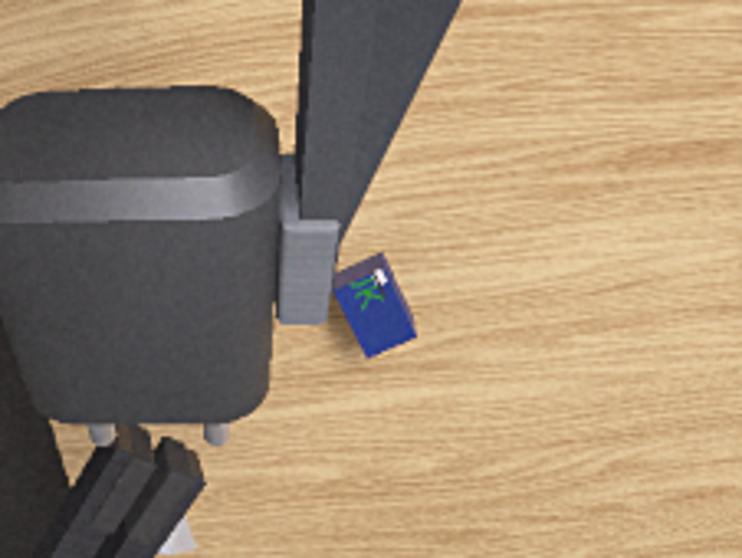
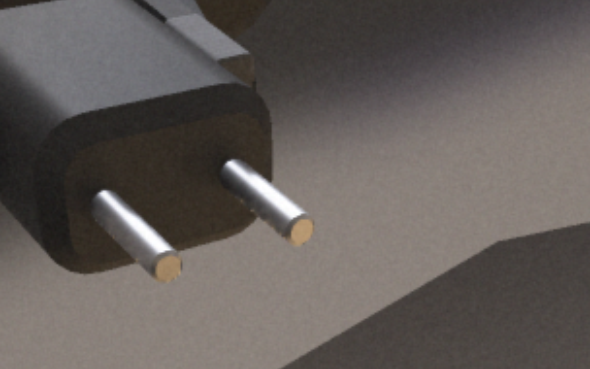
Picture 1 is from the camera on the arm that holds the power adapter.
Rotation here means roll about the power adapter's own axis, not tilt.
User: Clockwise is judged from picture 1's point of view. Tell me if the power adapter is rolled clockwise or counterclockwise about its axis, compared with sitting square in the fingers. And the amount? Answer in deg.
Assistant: 0°
